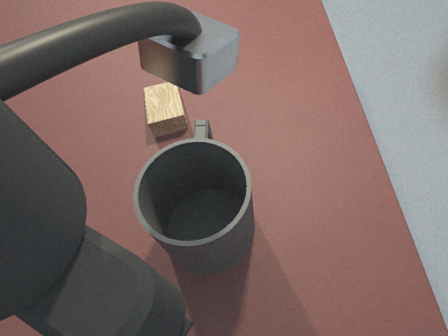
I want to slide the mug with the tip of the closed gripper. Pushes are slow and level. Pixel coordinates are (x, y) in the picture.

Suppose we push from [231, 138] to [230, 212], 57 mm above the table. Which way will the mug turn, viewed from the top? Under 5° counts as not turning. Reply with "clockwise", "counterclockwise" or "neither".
clockwise

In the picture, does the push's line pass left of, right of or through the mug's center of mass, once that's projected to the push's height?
Right of it

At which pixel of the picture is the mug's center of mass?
[204, 207]

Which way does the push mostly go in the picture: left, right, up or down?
down
